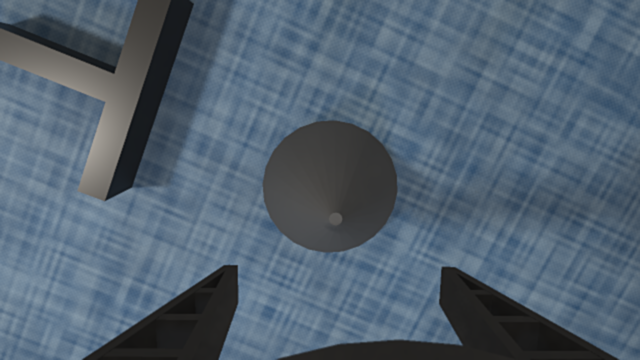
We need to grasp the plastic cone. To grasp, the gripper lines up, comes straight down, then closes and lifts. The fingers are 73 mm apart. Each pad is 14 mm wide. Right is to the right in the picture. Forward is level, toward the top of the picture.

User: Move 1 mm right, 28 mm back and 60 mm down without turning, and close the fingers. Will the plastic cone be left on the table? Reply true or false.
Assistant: true

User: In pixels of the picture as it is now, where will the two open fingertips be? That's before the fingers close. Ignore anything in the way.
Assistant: [263, 286] and [407, 287]
